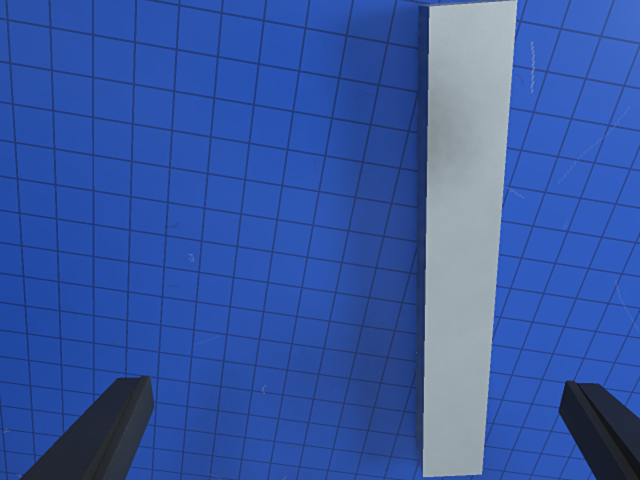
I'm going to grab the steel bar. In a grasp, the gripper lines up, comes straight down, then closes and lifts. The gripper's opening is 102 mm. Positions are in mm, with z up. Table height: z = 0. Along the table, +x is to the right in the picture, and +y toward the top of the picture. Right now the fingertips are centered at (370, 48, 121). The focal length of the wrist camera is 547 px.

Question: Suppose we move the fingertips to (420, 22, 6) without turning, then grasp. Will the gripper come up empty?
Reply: No
